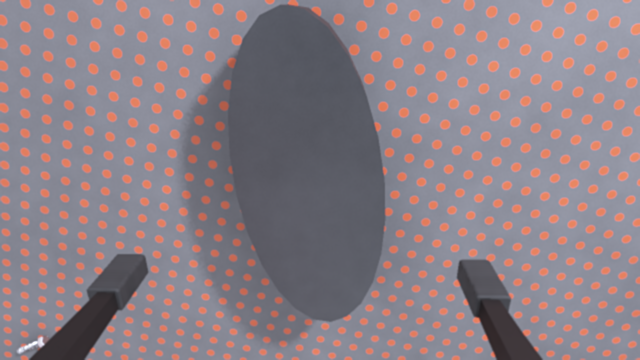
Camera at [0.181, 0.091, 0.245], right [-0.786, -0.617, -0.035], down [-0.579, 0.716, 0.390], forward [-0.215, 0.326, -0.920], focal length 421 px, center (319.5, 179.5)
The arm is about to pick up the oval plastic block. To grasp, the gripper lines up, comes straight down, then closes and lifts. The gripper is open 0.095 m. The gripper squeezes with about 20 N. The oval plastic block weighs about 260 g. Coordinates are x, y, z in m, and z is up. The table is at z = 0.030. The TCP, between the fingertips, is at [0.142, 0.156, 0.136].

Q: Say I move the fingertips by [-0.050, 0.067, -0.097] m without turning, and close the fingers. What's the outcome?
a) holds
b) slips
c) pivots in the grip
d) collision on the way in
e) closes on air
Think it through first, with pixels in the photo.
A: Open fingertips: [232, 288] and [391, 291]
Their height above the table: 0.009 m
Way in: clear.
The fingers overlap it by 0.023 m from their tips.
They meet a corner or a slope.
That's too steep for friction to hold.
Answer: b
